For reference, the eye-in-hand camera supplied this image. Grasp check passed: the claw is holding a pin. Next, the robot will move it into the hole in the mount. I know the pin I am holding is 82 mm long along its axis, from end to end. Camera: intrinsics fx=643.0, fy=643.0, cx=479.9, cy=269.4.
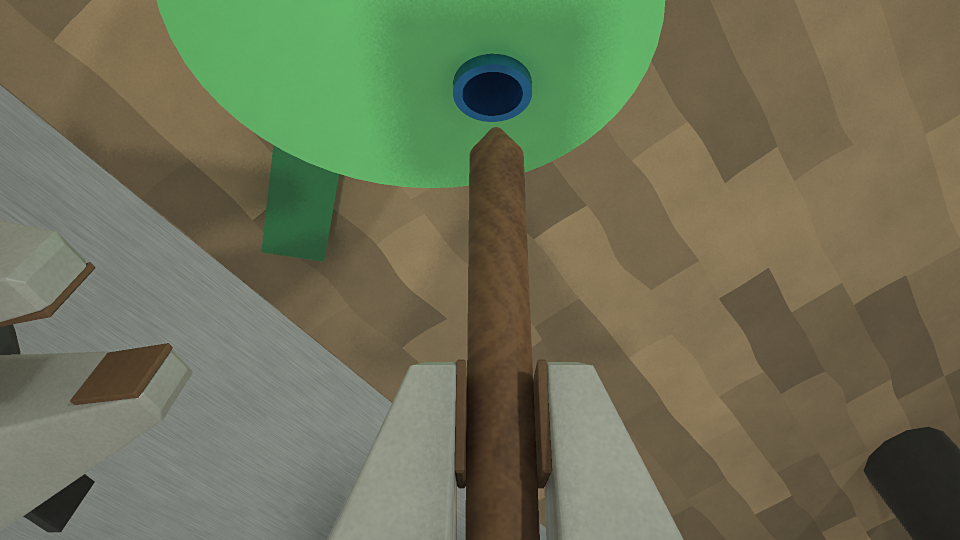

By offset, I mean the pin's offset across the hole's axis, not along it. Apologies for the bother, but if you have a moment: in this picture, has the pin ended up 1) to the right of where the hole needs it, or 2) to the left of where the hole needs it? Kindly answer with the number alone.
1
